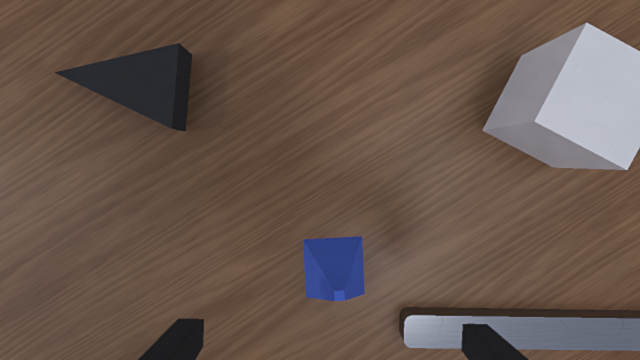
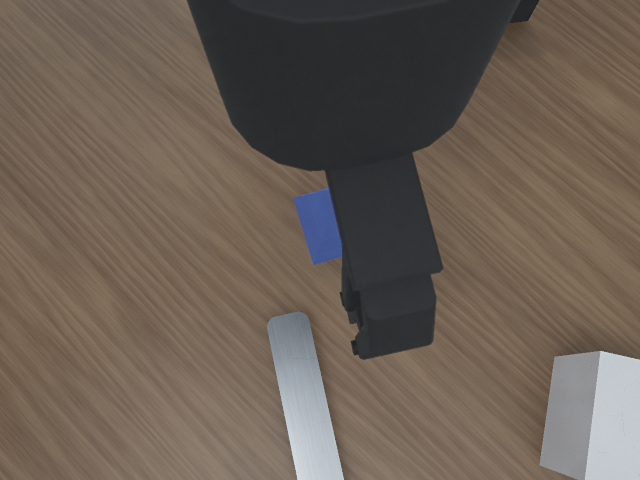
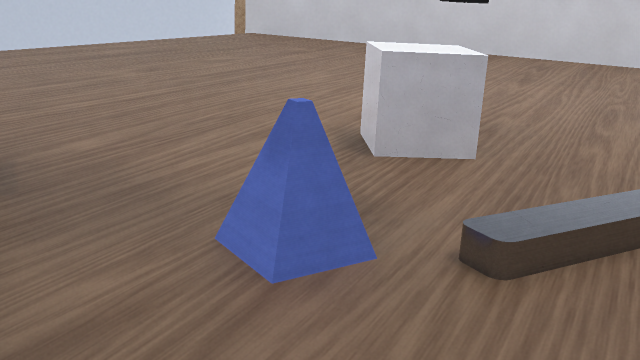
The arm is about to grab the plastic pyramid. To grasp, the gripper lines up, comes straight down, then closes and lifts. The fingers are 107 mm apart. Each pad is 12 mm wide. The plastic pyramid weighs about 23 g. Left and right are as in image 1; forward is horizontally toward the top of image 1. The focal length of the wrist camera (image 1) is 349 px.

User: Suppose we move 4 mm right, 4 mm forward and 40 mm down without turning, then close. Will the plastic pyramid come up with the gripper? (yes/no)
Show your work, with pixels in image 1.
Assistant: Open fingertips: (236, 287) and (438, 291)
Their height above the table: 37 mm
Way in: clear.
The fingers overlap it by 10 mm from their tips.
Width at the pads: 11 mm
Once gripped, the pads press on it about 20° from head-on.
Weight: about 23 g
Center of mass: (335, 273), 0 mm horizontally from the middle of where it's gripped
The pads can hold that.
Answer: yes

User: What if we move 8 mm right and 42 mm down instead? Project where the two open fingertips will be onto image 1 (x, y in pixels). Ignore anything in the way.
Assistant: (243, 293) and (443, 297)

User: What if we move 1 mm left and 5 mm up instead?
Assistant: (197, 337) and (463, 341)

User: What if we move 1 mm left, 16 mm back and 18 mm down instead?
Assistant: (215, 346) and (442, 349)

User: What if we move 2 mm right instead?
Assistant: (208, 332) and (465, 336)

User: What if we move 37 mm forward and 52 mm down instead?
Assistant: (232, 220) and (424, 225)
